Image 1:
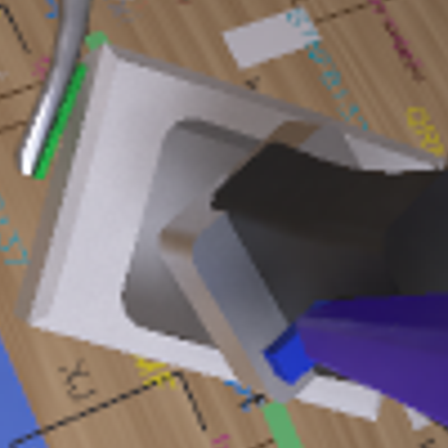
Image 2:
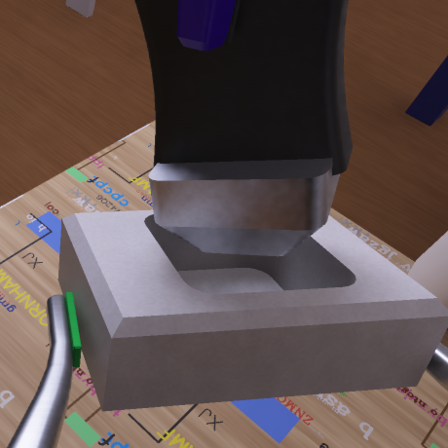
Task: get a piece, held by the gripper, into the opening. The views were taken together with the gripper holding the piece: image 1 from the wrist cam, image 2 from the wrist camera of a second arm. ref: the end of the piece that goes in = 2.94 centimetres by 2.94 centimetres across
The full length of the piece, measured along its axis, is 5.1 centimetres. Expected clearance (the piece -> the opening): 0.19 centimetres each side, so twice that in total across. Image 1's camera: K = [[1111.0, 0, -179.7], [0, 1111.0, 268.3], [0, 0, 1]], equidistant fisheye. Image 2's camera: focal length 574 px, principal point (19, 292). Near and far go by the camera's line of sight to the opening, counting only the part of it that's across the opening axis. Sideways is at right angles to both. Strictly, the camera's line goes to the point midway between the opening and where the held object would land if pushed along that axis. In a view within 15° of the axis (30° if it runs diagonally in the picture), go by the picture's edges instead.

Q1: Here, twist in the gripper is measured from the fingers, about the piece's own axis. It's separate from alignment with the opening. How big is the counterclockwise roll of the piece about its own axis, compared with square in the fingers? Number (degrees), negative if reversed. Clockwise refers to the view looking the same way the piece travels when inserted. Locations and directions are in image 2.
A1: 17

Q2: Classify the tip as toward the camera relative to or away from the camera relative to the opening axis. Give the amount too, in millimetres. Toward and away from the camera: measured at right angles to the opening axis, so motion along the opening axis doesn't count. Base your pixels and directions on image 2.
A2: away, 1 mm

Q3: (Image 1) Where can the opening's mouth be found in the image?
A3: (241, 244)

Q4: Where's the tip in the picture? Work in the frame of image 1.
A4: (238, 244)

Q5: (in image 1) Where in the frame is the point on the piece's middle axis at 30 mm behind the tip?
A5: (359, 280)

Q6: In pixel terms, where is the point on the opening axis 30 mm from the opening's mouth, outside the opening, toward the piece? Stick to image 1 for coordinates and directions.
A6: (317, 253)

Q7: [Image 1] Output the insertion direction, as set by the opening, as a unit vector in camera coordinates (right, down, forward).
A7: [0.03, -0.06, 1.00]

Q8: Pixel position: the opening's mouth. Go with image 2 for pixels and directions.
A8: (241, 246)

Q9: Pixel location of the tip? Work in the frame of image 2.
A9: (250, 233)

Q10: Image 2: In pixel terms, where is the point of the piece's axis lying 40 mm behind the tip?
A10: (242, 21)

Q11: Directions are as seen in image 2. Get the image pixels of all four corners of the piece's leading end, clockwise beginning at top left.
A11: (219, 213), (302, 214), (288, 256), (197, 252)

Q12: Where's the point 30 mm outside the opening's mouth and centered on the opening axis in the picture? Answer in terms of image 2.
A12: (280, 94)

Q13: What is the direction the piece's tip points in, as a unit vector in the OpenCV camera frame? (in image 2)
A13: [0.24, 0.82, 0.52]

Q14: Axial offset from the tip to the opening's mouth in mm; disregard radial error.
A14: 3 mm

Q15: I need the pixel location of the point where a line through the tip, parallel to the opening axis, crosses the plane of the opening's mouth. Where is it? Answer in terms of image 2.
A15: (247, 245)

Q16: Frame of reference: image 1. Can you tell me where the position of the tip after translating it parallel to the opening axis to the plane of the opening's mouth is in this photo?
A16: (232, 243)

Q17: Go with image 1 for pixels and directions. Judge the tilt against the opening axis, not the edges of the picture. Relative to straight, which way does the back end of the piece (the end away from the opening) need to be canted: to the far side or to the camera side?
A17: Camera side

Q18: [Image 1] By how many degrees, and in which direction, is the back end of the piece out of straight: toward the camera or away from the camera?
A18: 14°, away from the camera
